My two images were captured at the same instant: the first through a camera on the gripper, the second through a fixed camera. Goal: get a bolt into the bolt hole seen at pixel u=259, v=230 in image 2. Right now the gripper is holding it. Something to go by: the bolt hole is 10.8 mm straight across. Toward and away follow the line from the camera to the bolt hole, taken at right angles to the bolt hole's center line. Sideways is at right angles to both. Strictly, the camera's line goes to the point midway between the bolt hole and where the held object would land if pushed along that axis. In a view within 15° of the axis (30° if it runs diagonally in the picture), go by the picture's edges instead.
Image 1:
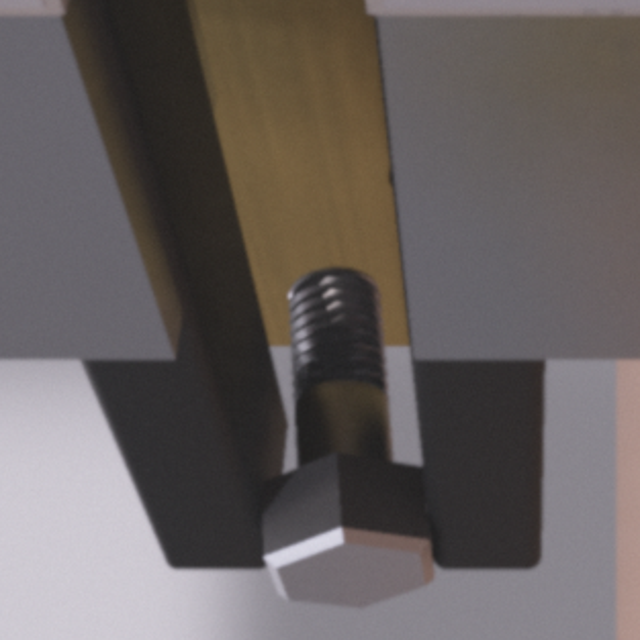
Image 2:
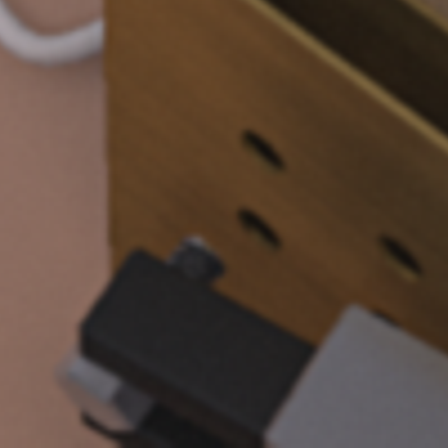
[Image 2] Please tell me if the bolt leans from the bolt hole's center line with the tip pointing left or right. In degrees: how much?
left, 6°

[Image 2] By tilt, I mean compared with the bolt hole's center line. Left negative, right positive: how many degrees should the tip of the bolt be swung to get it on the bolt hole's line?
6°
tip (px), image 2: (206, 253)
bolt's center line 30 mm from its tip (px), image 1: (350, 542)
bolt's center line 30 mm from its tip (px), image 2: (102, 387)

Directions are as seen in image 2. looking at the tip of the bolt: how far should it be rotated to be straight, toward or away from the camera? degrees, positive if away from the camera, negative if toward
+5°
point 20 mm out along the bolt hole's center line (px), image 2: (186, 307)
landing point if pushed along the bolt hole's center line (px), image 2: (257, 199)
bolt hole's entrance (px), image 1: (437, 179)
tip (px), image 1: (334, 291)

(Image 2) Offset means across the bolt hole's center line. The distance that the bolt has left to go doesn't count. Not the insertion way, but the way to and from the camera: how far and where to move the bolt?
10 mm farther from the camera
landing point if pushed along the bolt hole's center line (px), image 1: (340, 183)
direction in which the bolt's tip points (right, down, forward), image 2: [0.57, -0.67, 0.47]

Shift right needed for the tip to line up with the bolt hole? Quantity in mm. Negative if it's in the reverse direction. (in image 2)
4
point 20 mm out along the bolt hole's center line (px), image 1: (432, 338)
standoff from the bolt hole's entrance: 14 mm

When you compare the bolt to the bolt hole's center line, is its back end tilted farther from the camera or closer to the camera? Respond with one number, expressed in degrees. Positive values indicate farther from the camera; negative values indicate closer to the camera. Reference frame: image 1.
-5

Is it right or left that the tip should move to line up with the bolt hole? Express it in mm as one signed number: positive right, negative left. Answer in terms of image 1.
11

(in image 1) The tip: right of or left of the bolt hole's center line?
left
